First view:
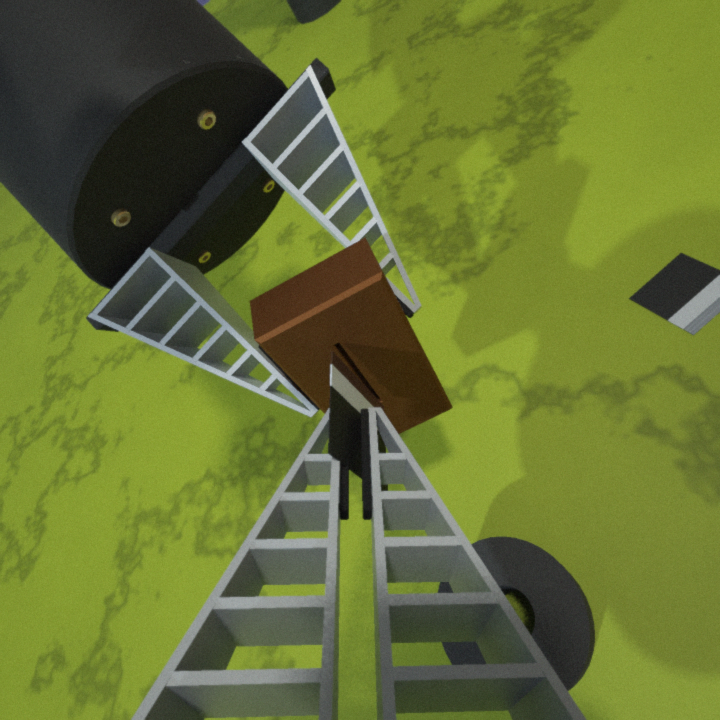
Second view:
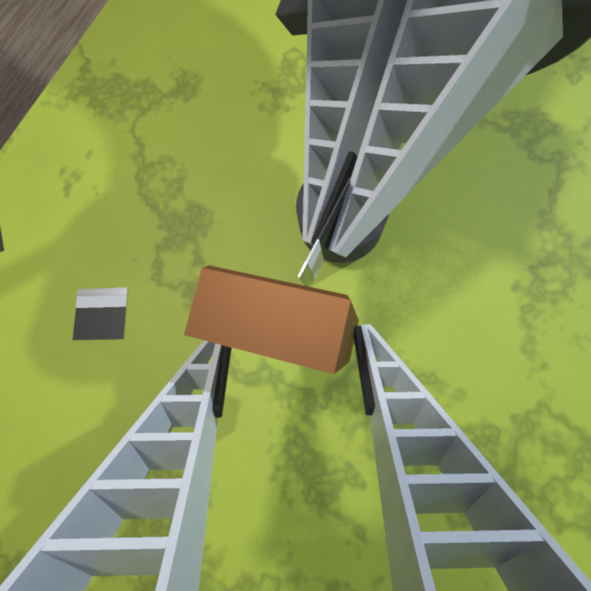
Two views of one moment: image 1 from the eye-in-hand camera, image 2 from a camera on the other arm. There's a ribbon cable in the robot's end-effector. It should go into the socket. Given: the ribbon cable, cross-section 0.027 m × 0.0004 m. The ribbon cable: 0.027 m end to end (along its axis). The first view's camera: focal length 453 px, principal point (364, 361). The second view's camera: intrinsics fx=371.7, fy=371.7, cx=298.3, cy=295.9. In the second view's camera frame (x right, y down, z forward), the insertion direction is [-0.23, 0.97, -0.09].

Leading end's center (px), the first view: (359, 380)
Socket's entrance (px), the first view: (360, 375)
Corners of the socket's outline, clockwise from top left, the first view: (334, 345), (339, 343), (381, 401), (377, 403)
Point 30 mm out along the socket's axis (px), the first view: (393, 472)
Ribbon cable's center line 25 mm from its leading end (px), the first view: (360, 471)
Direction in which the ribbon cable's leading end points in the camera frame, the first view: [-0.02, -0.78, 0.63]
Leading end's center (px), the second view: (304, 284)
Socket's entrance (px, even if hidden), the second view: (302, 296)
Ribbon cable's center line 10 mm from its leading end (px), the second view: (321, 251)
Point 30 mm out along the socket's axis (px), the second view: (326, 193)
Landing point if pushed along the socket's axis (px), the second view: (301, 295)
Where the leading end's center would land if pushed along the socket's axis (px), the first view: (356, 371)

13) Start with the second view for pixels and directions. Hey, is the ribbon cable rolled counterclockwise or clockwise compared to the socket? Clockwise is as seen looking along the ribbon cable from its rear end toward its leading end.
Counterclockwise

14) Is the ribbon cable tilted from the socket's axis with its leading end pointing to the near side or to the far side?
Far side

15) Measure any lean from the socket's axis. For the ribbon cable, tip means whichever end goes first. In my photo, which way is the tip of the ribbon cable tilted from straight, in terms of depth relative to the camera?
Away from the camera

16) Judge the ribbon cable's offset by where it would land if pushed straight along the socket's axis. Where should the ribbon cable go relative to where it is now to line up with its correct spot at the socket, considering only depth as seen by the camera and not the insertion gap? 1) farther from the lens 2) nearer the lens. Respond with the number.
1

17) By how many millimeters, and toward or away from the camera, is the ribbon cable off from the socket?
2 mm toward the camera.

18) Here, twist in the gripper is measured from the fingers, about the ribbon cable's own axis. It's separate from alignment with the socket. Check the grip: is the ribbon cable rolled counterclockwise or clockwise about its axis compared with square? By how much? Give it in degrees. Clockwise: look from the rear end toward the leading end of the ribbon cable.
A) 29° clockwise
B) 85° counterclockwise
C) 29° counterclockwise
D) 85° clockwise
C

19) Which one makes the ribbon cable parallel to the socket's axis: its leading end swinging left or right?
Right
